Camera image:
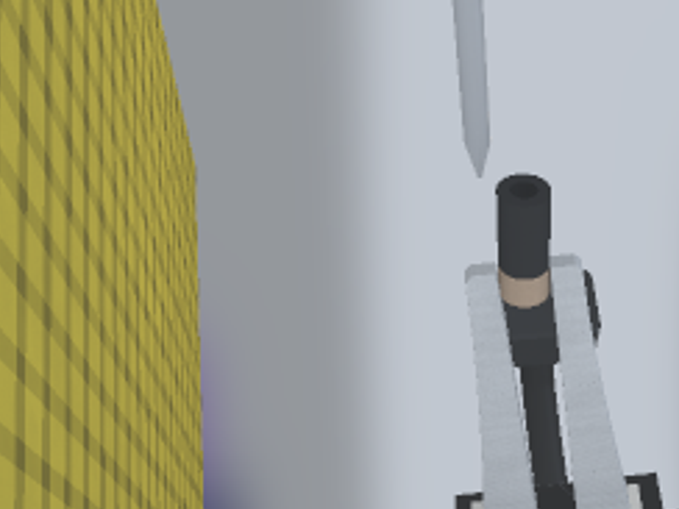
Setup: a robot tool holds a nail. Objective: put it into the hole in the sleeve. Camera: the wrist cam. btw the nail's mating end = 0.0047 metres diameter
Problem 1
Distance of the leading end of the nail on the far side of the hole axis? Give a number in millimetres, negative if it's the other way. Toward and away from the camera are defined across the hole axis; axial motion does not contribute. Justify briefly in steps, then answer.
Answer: Tip at [479, 177], hole at [523, 189]
Gap along the axis ≈ 0.8 mm
Pushed straight in, it lands at [480, 181]
Its miss has a component of 8.2 px farther from the camera
Scale that way ≈ 3.22 px/mm
Offset = 8.2 / 3.22 = 2.5 mm
Answer: 2.5

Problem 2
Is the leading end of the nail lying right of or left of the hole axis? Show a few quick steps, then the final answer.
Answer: Tip at [479, 177], hole at [523, 189]
Gap along the axis ≈ 0.8 mm
Pushed straight in, it lands at [480, 181]
Its miss has a component of 43.6 px left
Scale that way ≈ 5.48 px/mm
Offset = 43.6 / 5.48 = 8.0 mm
Answer: left

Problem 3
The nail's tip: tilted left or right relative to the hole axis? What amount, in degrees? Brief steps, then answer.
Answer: Tip at [479, 177]
30 mm back along its center line: [467, 5]
If it were straight, that would be at [472, 7]
The difference has a component of 4.2 px left
At about 6.42 px/mm, that's 4.2 / 6.42 = 0.7 mm
Its tail end leans asin(0.7 / 30) = 1° that way, so its tip points right
Answer: 1 degree right

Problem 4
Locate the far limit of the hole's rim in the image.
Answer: [523, 181]

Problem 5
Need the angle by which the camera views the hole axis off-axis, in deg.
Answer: 56

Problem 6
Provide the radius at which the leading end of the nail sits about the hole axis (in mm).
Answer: 8.4
